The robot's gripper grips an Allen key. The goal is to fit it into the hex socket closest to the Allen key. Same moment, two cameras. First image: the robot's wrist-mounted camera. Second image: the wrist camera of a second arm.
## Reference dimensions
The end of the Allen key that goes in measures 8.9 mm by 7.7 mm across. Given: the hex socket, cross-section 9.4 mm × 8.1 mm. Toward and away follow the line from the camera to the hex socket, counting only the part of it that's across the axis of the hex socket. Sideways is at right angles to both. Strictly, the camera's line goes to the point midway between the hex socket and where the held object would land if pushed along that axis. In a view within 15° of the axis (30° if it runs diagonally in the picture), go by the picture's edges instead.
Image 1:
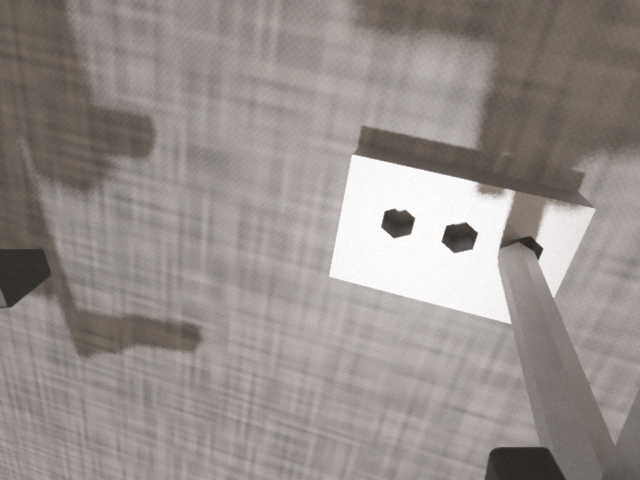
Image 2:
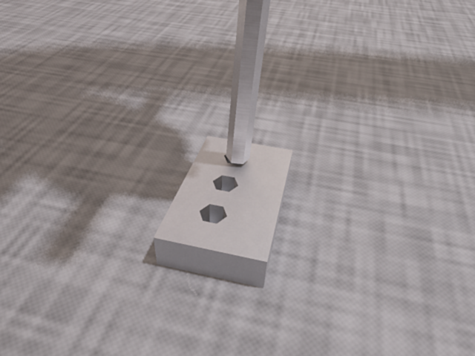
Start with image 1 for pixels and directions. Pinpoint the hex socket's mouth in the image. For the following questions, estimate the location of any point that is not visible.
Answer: [523, 252]
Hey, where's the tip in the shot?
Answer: [515, 257]
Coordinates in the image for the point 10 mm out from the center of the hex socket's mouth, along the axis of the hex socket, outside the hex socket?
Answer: [531, 271]
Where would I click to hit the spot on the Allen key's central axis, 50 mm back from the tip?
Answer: [569, 426]
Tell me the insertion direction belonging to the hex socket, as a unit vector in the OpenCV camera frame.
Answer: [0.21, -0.39, 0.89]
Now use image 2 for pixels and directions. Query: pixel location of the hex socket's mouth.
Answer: [235, 157]
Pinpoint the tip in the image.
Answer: [237, 158]
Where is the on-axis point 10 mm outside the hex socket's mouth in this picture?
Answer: [236, 135]
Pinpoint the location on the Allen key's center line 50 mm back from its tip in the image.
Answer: [252, 25]
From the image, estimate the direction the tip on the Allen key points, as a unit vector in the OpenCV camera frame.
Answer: [-0.09, 0.76, 0.65]
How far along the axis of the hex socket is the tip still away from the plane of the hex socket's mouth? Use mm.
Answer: 1 mm
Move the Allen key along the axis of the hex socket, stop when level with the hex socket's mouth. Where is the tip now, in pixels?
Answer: [237, 160]
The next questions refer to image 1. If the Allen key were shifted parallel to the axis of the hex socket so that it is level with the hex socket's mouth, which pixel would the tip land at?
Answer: [514, 254]
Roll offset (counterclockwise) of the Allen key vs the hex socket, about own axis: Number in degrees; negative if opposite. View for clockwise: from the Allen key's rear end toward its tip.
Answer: 10
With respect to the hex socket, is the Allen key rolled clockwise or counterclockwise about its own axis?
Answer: counterclockwise
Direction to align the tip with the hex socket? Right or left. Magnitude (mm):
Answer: right, 2 mm
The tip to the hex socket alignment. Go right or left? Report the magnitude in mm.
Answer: right, 2 mm
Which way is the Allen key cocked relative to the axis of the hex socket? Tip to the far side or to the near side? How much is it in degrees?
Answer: near side, 2 degrees
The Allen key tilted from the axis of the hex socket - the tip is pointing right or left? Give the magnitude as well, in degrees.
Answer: right, 2 degrees
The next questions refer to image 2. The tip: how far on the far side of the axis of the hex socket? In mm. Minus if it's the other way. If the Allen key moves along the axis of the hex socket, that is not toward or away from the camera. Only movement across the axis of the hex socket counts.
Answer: -2
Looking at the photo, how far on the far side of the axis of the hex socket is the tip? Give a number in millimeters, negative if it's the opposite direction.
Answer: -2
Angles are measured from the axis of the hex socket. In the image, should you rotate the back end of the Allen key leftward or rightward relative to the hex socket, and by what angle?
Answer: Leftward, 2°
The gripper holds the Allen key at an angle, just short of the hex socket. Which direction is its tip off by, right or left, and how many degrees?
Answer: Left, 2 degrees
